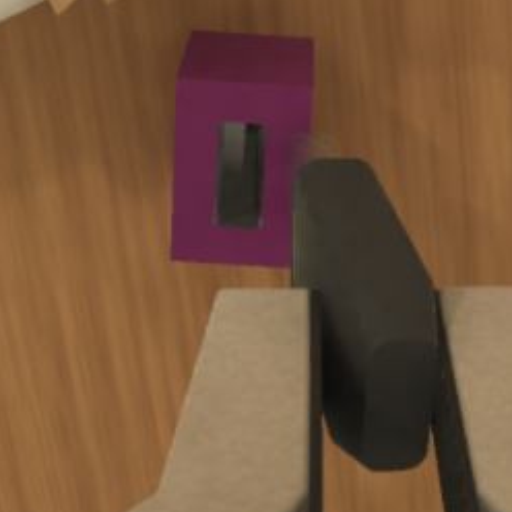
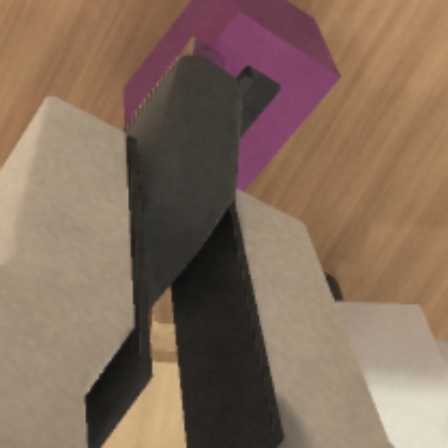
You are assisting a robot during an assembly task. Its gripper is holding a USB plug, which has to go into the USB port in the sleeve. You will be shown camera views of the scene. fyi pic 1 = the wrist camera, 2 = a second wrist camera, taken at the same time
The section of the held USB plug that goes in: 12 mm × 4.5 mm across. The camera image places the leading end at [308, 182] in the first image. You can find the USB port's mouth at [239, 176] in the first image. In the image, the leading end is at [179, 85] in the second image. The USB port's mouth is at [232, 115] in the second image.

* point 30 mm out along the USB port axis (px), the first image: [218, 333]
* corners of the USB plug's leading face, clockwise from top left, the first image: [290, 132], [332, 131], [325, 231], [285, 232]
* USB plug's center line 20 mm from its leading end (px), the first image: [347, 279]
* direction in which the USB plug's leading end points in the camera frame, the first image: [-0.18, -0.33, 0.93]
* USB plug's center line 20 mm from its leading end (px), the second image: [163, 163]
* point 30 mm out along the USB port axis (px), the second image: [271, 282]
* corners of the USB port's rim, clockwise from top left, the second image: [247, 63], [283, 86], [217, 166], [181, 144]
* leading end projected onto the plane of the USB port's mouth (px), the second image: [179, 83]
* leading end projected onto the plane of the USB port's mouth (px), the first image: [308, 180]
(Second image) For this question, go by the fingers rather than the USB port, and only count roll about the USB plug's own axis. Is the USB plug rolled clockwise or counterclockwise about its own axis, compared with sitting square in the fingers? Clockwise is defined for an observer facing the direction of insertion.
clockwise
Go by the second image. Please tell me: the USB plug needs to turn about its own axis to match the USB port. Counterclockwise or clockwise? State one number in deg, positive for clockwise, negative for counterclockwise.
1
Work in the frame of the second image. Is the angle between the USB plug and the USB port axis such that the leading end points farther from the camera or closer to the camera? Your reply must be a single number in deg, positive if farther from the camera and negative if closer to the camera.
8
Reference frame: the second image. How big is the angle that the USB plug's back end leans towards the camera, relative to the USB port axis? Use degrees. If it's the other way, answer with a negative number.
8
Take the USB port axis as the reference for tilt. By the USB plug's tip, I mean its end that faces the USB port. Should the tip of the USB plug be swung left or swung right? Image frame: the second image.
It should be swung left.
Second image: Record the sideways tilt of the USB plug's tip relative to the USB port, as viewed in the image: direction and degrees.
Right, 7°
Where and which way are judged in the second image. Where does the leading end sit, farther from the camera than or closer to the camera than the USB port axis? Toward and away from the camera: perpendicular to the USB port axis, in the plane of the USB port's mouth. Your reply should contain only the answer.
closer
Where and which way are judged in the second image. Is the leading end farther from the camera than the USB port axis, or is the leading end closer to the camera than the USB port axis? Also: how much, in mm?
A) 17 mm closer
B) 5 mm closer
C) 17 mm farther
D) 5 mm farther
B
